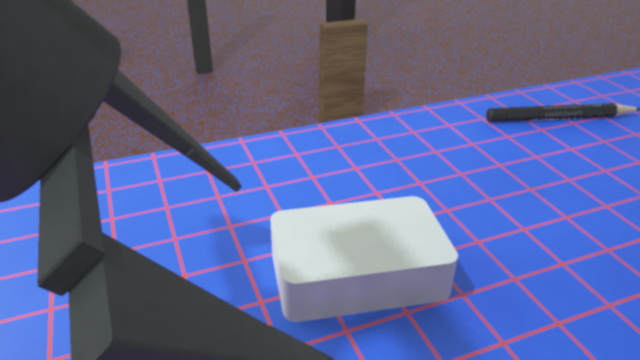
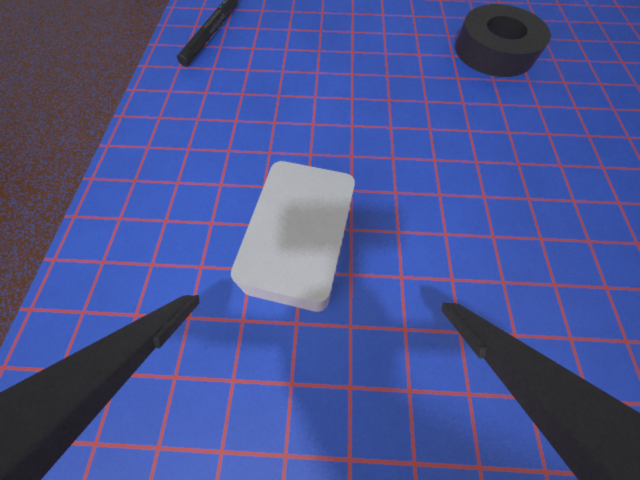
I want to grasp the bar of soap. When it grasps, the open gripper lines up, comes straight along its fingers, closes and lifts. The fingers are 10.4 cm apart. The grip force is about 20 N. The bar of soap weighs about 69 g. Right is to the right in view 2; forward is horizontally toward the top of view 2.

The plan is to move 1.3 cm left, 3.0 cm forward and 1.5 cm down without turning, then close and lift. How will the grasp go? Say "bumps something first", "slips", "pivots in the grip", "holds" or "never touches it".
holds
